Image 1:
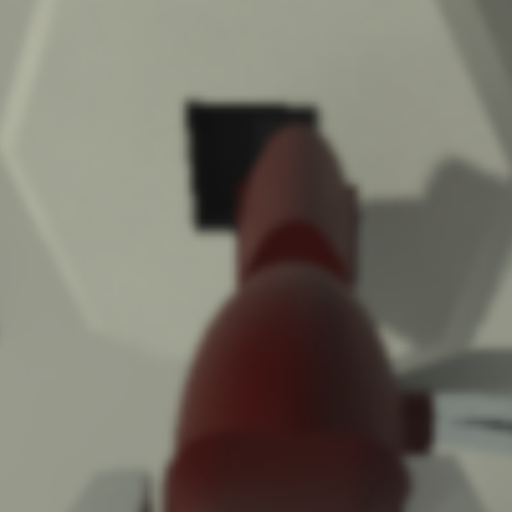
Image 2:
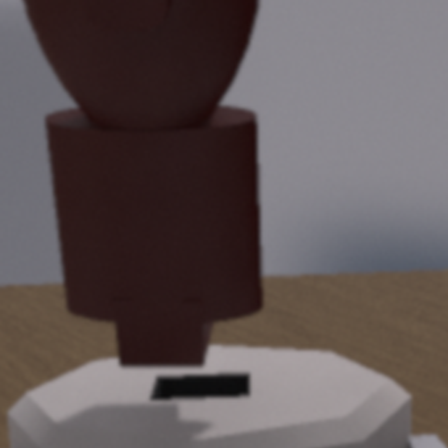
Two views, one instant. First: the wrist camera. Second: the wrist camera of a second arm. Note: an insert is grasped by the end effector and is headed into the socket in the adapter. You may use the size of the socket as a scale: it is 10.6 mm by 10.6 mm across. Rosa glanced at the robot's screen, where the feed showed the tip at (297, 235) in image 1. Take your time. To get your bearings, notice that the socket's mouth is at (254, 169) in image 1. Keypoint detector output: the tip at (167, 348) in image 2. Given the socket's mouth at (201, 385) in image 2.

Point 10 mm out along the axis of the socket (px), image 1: (218, 210)
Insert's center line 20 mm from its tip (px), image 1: (294, 329)
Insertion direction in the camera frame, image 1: [0.25, -0.41, 0.88]
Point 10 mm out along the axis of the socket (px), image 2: (197, 302)
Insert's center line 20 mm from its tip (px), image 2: (154, 179)
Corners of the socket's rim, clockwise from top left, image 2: (159, 376), (247, 373), (246, 395), (153, 399)
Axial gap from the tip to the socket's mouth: 5.9 mm
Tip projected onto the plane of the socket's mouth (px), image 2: (170, 398)
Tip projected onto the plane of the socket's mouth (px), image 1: (317, 210)
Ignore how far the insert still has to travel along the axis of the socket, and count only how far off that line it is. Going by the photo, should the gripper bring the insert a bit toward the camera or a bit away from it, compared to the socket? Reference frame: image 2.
A bit away from the camera, 4.9 mm.
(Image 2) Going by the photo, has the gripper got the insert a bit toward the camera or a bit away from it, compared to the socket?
A bit toward the camera, 4.9 mm.
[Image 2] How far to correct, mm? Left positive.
-3.7 mm
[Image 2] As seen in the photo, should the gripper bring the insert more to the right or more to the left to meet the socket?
It should bring it more to the right.
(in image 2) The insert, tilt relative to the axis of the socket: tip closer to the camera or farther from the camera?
Farther
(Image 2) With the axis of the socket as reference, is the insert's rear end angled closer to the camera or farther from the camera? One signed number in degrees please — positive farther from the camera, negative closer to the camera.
-15
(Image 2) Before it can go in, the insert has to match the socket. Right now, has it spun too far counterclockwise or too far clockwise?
clockwise
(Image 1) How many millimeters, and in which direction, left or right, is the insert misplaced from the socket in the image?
5.3 mm, right
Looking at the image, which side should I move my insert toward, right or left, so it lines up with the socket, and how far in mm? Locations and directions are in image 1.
Left, 5.3 mm
